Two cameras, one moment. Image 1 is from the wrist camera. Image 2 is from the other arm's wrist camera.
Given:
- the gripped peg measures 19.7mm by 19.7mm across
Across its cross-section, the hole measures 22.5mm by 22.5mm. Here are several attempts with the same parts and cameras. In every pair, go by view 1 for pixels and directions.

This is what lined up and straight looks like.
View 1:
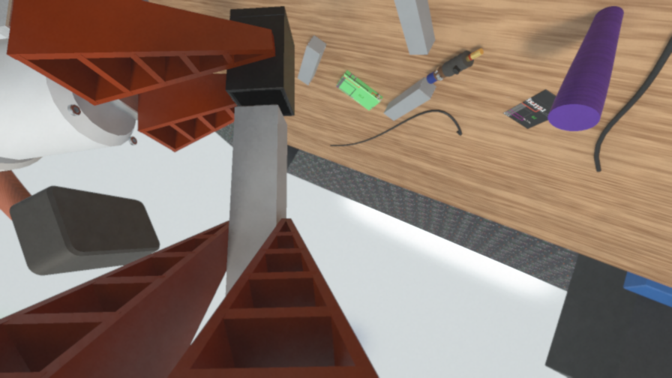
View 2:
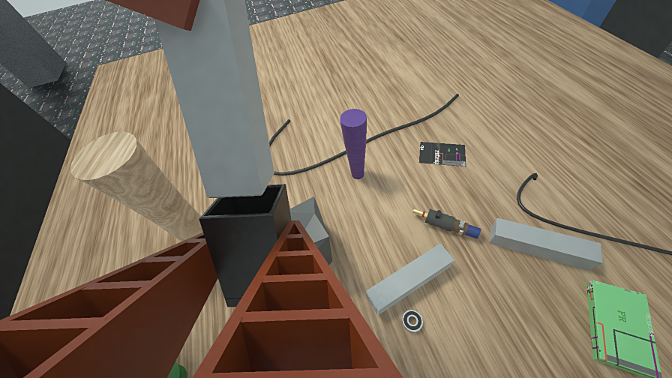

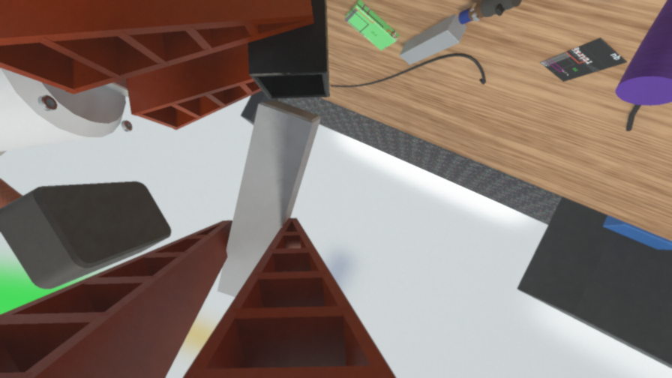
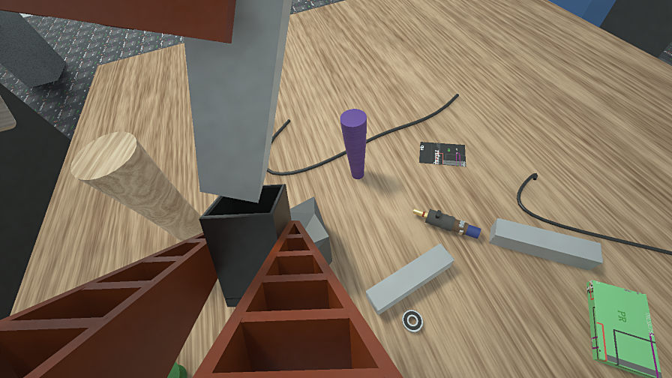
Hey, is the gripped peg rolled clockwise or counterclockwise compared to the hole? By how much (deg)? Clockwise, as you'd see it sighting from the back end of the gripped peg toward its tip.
2° counterclockwise
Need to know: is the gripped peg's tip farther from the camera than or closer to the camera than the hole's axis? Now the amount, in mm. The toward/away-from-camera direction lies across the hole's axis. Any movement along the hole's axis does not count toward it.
1.8 mm closer
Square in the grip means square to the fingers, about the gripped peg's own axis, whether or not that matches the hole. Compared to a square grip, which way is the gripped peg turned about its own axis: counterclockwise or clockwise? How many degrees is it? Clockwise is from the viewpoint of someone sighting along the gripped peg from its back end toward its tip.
5° counterclockwise
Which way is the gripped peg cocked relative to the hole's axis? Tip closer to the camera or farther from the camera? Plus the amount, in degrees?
24° closer
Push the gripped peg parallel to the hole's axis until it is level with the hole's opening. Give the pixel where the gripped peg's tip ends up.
(292, 86)
